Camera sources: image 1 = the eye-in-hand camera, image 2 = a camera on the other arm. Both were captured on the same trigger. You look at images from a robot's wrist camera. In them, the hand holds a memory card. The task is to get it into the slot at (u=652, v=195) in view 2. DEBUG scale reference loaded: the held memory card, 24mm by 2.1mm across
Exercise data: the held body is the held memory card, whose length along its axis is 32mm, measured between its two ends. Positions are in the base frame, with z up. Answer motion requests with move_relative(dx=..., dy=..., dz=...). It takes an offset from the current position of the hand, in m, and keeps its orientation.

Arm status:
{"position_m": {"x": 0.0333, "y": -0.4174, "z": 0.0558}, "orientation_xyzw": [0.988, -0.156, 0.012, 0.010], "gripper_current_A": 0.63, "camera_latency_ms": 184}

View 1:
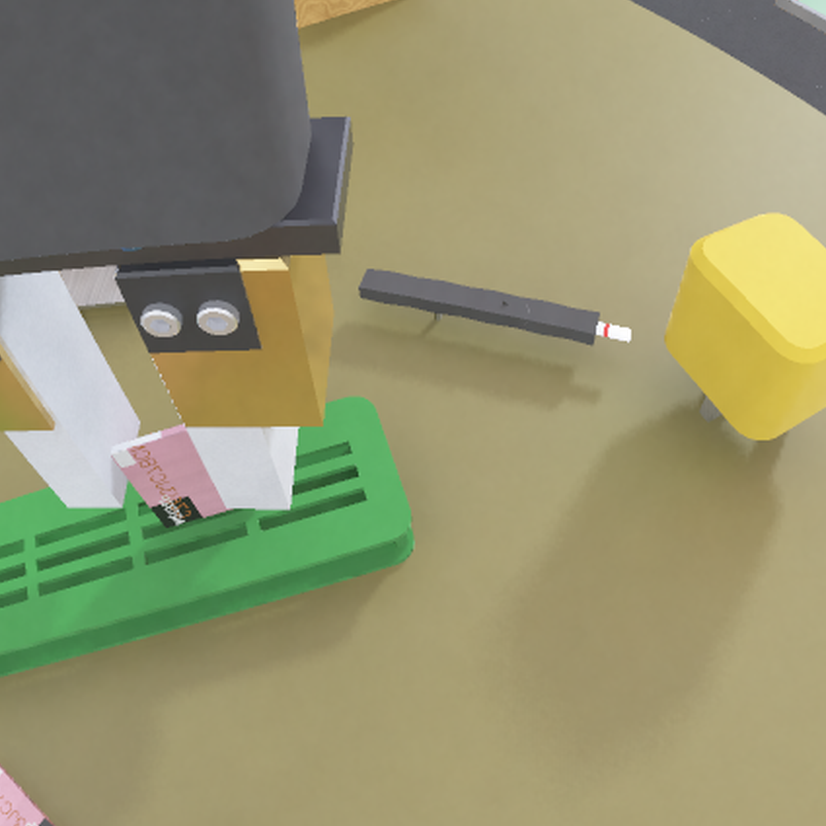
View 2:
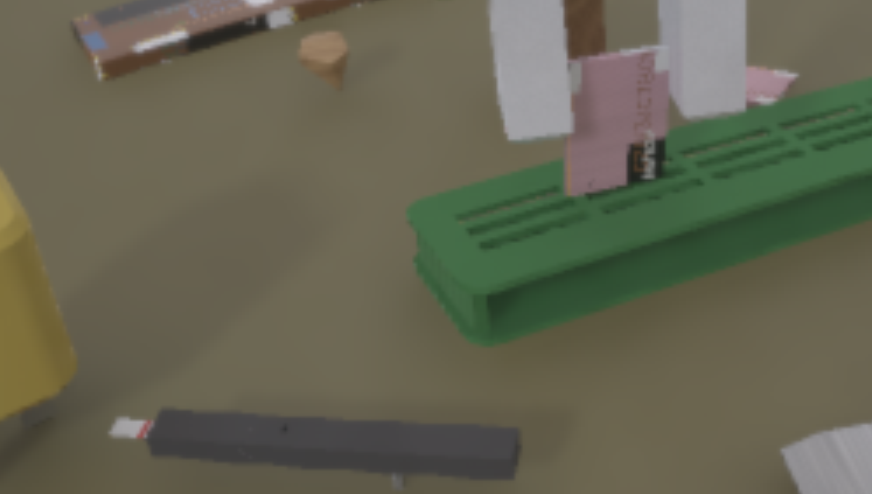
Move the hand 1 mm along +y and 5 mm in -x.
move_relative(dx=-0.0050, dy=0.0010, dz=0.0000)
